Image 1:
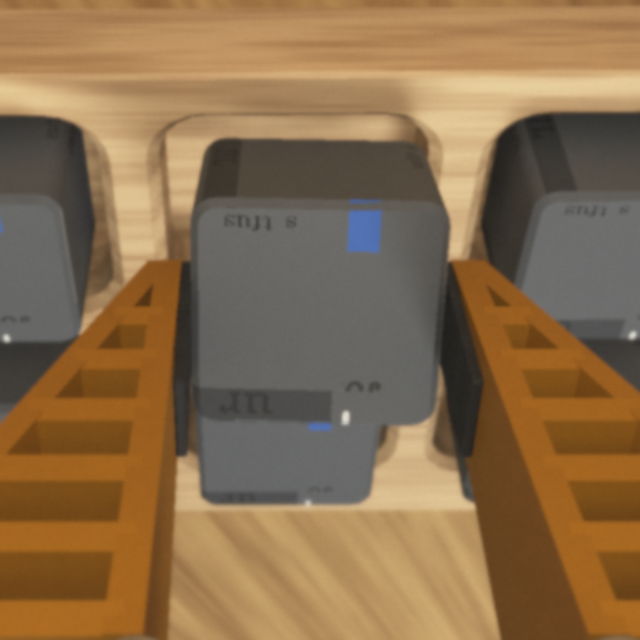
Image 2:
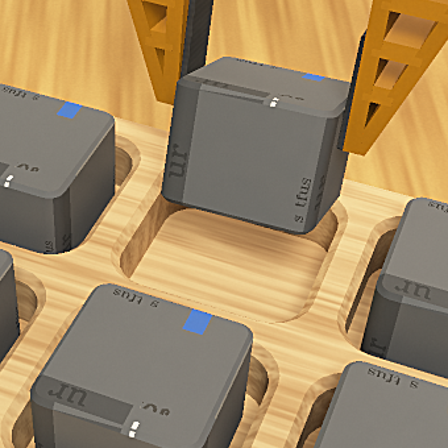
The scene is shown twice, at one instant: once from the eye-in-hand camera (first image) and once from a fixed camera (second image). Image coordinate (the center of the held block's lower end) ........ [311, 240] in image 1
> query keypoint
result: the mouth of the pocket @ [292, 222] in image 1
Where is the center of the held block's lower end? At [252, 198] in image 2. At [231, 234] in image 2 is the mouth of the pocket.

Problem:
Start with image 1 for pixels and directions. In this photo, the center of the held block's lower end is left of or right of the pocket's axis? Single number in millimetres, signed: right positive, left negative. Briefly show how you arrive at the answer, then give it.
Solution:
Leading end at [311, 240], pocket at [292, 222]
Gap along the axis ≈ 7.7 mm
Pushed straight in, it lands at [309, 203]
Its miss has a component of 18.2 px right
Scale that way ≈ 6.58 px/mm
Offset = 18.2 / 6.58 = 2.8 mm
Answer: 2.8
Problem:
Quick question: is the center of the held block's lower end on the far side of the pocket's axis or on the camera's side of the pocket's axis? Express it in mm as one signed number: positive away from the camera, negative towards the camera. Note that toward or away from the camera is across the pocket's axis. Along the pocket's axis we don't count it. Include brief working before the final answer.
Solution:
Image 1: leading end at [311, 240], pocket at [292, 222]
Image 2: leading end at [252, 198], pocket at [231, 234]
Let g be the gap along the axis, d the offset away from image 1's camera, and s the offset to the right in image 1
s ≈ 2.8 mm
In image 1 it looks 2.7 mm out along the axis: 0.71 g + 0.71 d - 0.01 s = 2.7
In image 2 it looks 7.9 mm out along the axis: 0.74 g - 0.66 d - 0.13 s = 7.9
Solving: g = 7.7 mm, d = -3.9 mm
Answer: -3.9
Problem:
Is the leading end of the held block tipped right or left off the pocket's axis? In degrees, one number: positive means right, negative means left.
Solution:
0
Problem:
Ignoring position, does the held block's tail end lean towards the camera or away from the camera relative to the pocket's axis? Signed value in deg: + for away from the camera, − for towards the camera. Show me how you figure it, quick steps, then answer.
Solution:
If it were straight, the held block would be seen about 46° from end-on
It's seen about 24° from end-on
Its tail end leans 46 - 24 = 22° towards the camera, so its leading end points away from the camera
Answer: -22
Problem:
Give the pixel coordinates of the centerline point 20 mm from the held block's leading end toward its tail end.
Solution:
[316, 303]
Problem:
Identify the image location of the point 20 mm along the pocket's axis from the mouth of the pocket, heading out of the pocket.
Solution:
[297, 323]
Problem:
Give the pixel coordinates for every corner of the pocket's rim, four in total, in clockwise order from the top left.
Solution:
[155, 123], [436, 122], [408, 306], [170, 307]
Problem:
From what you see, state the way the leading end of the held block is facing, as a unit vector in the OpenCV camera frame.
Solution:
[0.03, -0.36, 0.93]
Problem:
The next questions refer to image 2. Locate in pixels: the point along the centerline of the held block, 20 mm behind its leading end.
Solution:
[269, 103]
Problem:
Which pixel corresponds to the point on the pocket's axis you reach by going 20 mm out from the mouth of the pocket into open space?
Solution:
[239, 159]
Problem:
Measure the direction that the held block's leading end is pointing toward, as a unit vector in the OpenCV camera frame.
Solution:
[-0.13, 0.89, 0.44]
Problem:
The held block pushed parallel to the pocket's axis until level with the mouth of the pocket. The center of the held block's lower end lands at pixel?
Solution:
[249, 225]
